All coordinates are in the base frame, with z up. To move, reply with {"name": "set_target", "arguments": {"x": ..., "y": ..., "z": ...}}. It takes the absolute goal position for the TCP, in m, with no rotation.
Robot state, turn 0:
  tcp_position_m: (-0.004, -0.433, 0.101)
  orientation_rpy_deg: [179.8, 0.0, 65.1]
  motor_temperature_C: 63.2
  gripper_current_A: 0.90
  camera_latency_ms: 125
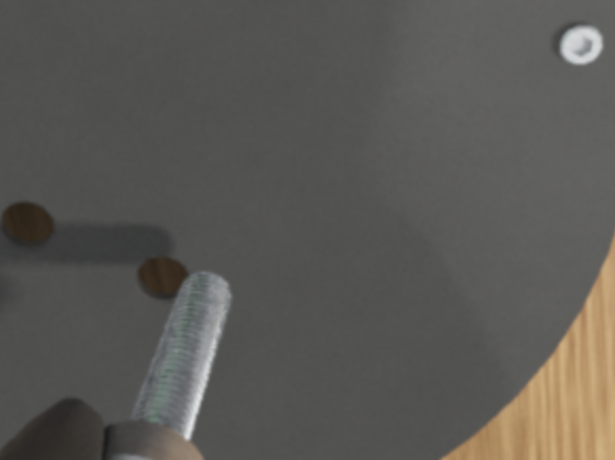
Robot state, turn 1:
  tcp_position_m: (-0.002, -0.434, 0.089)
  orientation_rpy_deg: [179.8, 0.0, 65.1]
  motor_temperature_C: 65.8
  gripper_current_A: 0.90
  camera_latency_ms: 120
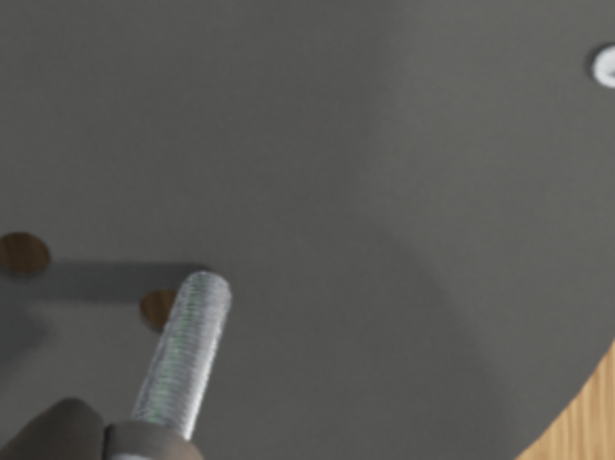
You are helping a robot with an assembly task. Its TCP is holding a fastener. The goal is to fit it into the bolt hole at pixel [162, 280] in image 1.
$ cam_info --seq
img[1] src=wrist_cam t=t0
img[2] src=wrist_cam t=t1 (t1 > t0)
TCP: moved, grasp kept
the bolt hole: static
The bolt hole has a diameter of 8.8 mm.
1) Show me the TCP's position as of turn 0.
(-0.004, -0.433, 0.101)

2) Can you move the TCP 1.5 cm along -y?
{"name": "set_target", "arguments": {"x": -0.002, "y": -0.449, "z": 0.089}}
